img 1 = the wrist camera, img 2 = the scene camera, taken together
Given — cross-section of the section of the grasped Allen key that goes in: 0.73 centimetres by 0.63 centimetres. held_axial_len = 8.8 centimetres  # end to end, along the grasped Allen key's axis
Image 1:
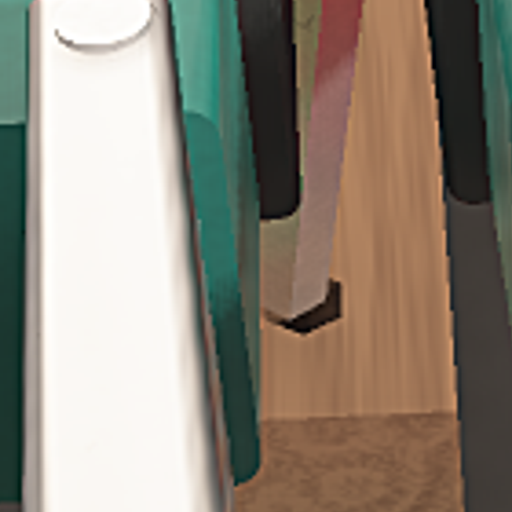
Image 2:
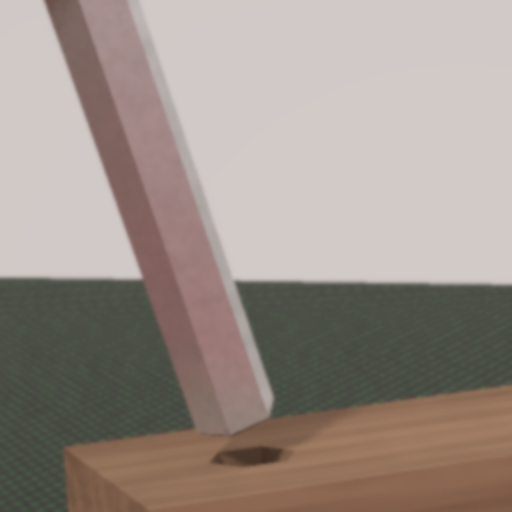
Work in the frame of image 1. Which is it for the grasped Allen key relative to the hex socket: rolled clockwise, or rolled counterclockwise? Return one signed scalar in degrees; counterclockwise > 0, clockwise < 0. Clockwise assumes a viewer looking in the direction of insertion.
2

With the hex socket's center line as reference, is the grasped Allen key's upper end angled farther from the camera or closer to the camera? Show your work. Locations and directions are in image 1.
If it were straight, the grasped Allen key would be seen about 44° from end-on
It's seen about 27° from end-on
Its upper end leans 44 - 27 = 17° closer to the camera, so its bottom points farther from the camera
Answer: closer

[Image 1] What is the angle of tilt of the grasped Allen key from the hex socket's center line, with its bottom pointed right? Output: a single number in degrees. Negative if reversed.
-6

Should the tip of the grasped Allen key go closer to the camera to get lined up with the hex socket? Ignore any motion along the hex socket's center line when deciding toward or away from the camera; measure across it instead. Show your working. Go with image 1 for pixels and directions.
Image 1: bottom at (287, 283), hex socket at (303, 301)
Image 2: bottom at (237, 419), hex socket at (252, 456)
Let g be the gap along the axis, d the offset away from image 1's camera, and s the offset to the right in image 1
s ≈ -1.2 mm
In image 1 it looks 1.6 mm out along the axis: 0.69 g + 0.73 d = 1.6
In image 2 it looks 3.2 mm out along the axis: 0.97 g + 0.09 d - 0.21 s = 3.2
Solving: g = 3.1 mm, d = -0.7 mm
Answer: no

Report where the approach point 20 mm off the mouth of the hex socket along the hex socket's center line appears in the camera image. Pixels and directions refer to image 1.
(285, 131)

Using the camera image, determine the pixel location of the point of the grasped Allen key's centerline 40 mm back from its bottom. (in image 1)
(312, 34)

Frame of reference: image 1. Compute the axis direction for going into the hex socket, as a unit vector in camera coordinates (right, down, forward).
[0.10, 0.82, 0.56]

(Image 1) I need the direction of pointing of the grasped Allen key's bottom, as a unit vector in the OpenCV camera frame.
[-0.02, 0.62, 0.78]

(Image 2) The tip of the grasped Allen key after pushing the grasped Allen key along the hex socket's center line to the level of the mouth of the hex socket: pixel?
(239, 455)

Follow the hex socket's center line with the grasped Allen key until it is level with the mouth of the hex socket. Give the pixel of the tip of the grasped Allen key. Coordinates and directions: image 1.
(290, 308)

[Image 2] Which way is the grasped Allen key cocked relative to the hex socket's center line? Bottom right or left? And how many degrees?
right, 14 deg
